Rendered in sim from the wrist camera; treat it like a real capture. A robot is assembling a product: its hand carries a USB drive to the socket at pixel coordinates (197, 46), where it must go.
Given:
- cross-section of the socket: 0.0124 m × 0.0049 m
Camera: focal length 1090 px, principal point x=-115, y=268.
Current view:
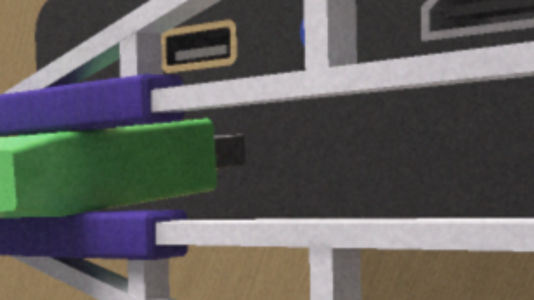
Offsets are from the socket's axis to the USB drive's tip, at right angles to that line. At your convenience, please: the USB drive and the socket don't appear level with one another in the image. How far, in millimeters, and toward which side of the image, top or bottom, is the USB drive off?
Toward the bottom, 16.2 mm
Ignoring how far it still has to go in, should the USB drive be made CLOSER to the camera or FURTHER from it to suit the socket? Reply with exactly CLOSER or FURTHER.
FURTHER
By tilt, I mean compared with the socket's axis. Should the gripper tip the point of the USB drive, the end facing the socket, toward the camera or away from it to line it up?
Toward the camera
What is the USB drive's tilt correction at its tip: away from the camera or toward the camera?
The tip needs 3° toward the camera.
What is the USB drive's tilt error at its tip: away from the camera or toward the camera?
The tip is off by 3° away from the camera.
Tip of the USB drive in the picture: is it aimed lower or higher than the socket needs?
higher
